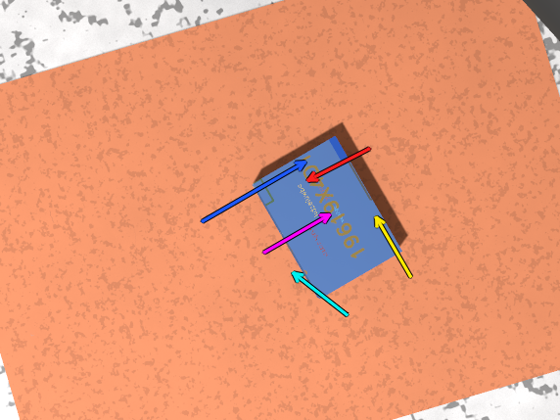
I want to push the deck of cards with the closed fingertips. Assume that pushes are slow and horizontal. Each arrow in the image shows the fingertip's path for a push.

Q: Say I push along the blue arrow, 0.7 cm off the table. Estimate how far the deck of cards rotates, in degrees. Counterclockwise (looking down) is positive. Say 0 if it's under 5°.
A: -39
